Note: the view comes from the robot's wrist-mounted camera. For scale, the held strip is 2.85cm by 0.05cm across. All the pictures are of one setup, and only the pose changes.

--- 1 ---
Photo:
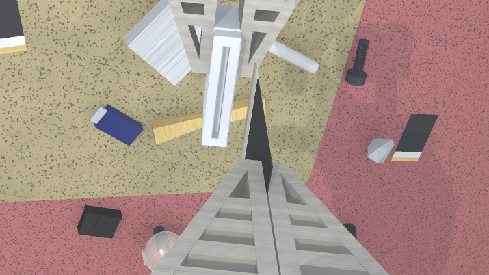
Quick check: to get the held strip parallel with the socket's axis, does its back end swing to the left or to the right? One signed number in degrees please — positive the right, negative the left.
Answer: 0

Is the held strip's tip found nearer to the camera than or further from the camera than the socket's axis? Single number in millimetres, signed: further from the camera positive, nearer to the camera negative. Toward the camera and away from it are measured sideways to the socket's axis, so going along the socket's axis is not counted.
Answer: +3.1

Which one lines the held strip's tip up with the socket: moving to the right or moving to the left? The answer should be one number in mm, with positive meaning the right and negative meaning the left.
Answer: -7.5

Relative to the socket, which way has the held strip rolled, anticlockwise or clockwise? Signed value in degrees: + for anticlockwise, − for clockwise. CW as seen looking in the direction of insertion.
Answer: 0

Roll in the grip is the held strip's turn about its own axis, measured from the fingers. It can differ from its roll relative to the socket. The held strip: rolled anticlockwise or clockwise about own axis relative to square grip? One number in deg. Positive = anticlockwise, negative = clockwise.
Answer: 0
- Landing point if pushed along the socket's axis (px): x=247, y=102

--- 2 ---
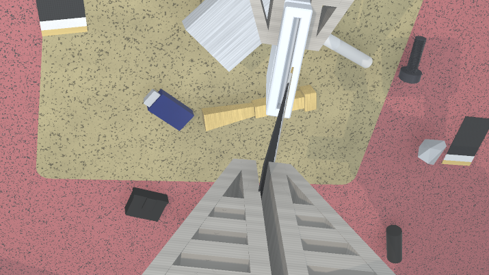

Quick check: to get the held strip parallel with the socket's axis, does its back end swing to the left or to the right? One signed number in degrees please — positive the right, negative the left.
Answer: +9

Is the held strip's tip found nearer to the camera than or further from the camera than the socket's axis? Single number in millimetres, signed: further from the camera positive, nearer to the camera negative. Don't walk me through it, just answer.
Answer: +8.1

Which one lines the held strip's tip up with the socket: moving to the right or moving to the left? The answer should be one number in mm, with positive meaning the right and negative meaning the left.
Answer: +2.0

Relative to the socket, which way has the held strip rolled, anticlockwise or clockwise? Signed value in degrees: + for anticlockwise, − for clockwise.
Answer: 0

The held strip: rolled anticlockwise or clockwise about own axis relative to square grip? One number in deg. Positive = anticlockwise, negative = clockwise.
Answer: 0
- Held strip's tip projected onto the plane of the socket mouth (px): x=282, y=90

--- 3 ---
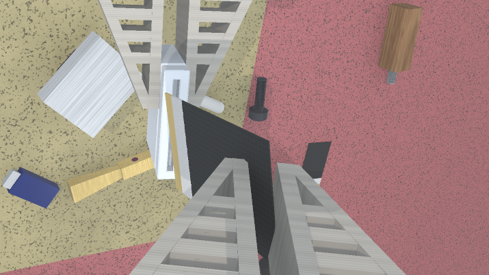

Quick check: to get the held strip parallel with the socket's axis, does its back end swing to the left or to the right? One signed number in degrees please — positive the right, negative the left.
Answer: -18

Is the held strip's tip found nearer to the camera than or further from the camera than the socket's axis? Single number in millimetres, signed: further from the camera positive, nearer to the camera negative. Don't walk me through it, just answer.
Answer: -1.0

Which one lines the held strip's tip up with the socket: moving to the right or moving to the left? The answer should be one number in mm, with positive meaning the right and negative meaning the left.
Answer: +2.0

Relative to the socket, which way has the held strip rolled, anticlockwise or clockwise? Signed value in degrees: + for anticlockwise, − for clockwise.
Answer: +8

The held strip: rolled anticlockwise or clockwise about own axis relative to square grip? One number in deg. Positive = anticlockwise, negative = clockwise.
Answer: +13
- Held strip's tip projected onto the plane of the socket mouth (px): x=166, y=126

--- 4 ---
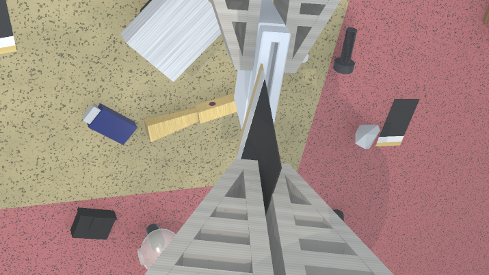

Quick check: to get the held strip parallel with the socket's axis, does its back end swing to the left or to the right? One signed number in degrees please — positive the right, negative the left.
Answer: +5

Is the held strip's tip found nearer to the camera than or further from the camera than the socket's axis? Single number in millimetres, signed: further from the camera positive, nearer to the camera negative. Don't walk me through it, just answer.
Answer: +3.1

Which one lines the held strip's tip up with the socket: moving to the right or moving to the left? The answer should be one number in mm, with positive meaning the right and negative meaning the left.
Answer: +6.2

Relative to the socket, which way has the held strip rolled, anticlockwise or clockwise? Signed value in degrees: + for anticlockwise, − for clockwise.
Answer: -6

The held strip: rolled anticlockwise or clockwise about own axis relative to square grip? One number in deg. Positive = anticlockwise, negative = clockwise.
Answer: -6
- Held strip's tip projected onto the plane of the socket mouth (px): x=248, y=108

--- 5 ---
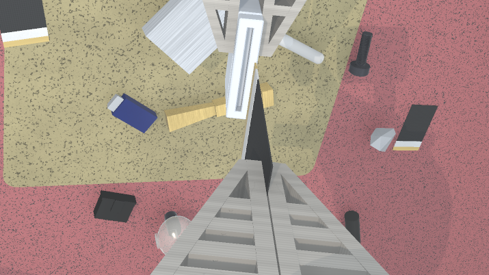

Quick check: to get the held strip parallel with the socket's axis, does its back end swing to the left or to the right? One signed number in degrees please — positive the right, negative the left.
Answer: 0

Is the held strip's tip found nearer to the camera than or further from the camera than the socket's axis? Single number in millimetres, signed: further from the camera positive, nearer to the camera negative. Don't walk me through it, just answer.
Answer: 0.0

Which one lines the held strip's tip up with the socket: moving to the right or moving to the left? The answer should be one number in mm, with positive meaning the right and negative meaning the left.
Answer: 0.0

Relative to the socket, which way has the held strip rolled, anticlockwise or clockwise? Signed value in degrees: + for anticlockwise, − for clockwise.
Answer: 0

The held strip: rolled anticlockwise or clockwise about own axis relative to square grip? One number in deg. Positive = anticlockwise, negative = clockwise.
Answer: 0
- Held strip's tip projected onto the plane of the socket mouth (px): x=244, y=71

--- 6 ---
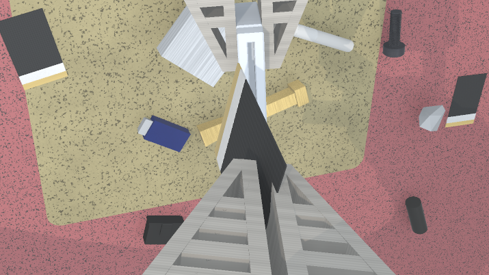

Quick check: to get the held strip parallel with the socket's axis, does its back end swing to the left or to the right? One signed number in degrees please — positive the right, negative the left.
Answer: -9

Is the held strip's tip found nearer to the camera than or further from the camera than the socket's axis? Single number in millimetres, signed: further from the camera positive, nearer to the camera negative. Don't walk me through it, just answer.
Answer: +0.2

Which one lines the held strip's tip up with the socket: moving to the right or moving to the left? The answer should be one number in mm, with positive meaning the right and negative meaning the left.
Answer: +8.1

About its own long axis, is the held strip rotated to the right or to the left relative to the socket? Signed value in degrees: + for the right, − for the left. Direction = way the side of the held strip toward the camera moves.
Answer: +17

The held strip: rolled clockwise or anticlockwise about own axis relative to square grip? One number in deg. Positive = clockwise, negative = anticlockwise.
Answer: +6
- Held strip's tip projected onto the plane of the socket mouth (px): x=225, y=92

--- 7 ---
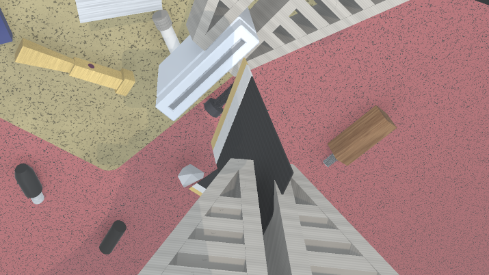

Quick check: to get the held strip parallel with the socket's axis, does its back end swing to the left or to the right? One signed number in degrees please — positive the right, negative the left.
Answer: -5

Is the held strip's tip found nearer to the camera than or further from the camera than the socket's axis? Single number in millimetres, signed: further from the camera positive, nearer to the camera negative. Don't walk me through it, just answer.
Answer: +5.5

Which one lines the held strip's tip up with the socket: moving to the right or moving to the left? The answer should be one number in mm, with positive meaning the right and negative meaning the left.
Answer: -5.0

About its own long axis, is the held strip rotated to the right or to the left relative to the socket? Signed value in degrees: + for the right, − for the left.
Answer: -27

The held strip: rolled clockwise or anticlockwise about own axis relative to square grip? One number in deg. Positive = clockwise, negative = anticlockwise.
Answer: +12
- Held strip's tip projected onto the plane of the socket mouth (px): x=225, y=90

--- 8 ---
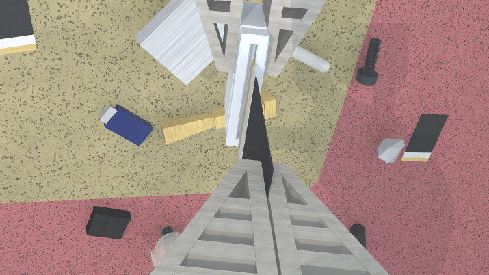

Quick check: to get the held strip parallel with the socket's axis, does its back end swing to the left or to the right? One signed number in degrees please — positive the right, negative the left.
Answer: -1

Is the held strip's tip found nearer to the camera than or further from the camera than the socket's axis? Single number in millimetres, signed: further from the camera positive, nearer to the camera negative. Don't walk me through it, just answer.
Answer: +2.8

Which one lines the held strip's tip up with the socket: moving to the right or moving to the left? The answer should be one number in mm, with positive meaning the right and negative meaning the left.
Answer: +0.6

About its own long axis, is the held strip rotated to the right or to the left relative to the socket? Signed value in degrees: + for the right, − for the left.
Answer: 0

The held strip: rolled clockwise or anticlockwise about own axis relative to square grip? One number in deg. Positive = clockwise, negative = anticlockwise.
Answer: 0
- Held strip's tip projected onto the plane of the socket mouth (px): x=245, y=103
